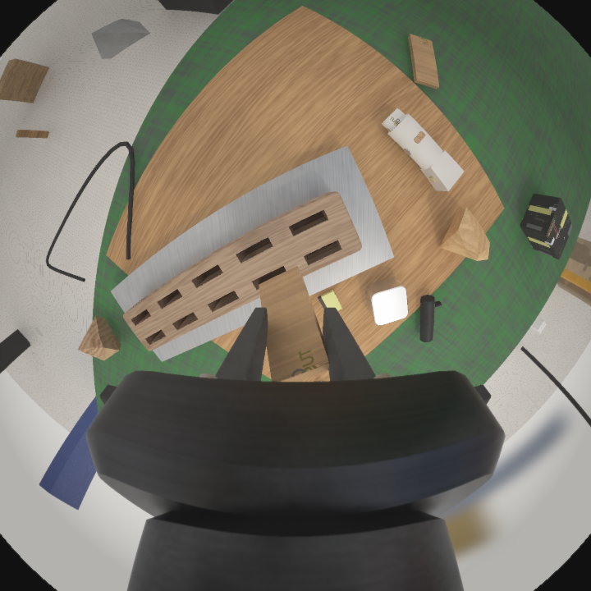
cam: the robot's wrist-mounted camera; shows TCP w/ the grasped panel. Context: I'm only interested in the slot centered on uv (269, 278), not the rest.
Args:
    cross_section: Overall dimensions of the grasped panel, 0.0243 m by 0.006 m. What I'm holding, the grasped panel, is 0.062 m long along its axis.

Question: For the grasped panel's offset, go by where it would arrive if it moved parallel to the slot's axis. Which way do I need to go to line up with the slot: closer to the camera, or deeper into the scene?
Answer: Deeper into the scene.
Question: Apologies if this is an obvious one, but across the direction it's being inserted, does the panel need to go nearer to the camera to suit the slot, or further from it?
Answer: further
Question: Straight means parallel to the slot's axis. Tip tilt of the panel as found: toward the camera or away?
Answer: As found, the tip is tilted 16° toward the camera.
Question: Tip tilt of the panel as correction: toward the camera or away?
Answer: As correction, the tip should be tilted 16° away from the camera.
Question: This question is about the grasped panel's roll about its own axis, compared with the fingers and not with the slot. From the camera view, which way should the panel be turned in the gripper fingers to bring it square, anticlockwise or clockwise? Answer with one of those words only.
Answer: clockwise
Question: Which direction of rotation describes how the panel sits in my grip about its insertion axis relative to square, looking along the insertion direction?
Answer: Counterclockwise
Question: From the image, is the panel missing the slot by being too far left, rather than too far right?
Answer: No
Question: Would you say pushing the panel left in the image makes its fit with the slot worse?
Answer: No
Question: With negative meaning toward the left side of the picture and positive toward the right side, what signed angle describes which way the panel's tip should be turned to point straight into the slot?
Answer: +15°
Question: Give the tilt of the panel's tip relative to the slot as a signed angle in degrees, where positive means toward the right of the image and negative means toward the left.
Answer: -15°
